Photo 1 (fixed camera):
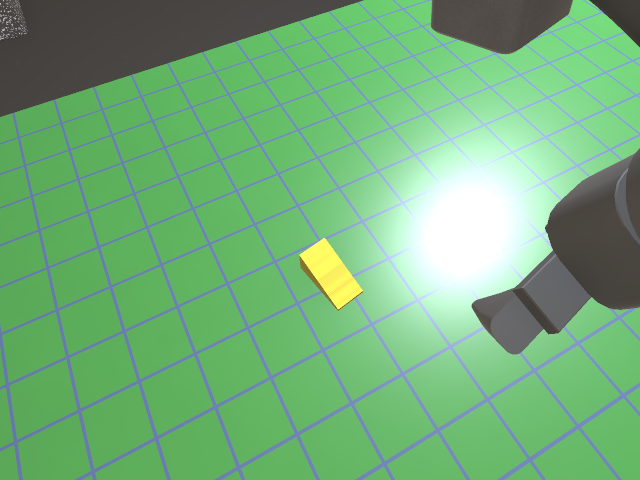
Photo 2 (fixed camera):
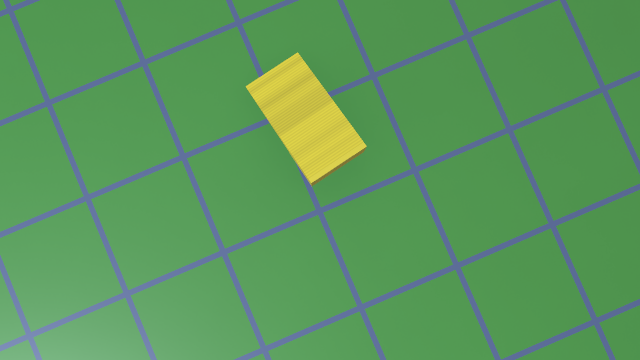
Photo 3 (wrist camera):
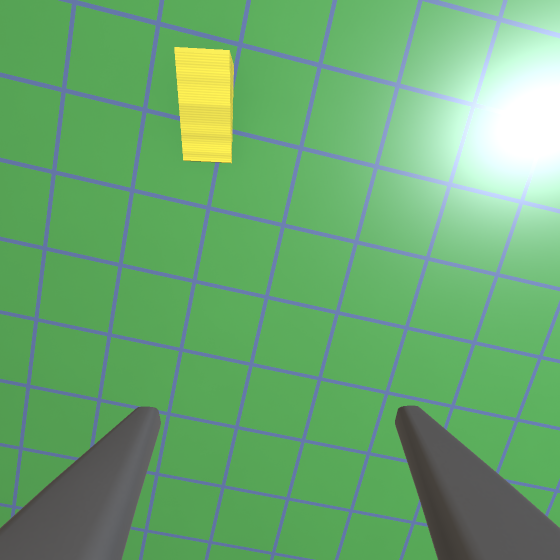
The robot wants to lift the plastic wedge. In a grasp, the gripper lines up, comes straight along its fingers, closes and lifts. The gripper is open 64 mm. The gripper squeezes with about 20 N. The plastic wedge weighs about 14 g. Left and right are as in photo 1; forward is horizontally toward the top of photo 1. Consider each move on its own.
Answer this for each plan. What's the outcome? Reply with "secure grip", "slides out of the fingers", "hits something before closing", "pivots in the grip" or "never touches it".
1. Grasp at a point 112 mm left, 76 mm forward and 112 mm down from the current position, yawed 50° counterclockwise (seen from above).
slides out of the fingers
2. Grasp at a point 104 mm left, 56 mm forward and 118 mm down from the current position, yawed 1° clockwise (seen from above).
secure grip
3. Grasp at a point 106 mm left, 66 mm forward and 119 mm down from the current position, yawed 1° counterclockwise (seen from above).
secure grip
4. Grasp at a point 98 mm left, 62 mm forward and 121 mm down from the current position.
secure grip
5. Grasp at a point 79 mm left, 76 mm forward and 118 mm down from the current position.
hits something before closing
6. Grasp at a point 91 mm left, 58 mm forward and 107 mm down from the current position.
never touches it
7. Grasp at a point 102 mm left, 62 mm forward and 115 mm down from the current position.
secure grip
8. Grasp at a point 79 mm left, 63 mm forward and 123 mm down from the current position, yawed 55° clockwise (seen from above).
hits something before closing
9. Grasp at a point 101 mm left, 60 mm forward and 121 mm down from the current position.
secure grip
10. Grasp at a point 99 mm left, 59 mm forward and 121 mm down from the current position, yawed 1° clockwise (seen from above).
secure grip
